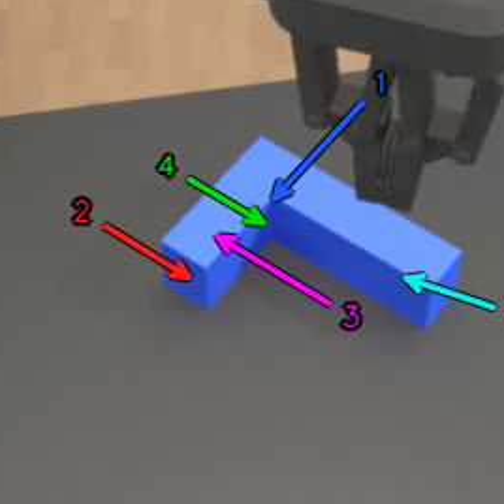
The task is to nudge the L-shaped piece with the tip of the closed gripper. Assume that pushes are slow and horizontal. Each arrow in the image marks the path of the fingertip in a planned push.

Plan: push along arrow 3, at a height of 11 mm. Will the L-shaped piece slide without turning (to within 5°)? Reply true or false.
false

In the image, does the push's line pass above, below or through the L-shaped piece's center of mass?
Below it
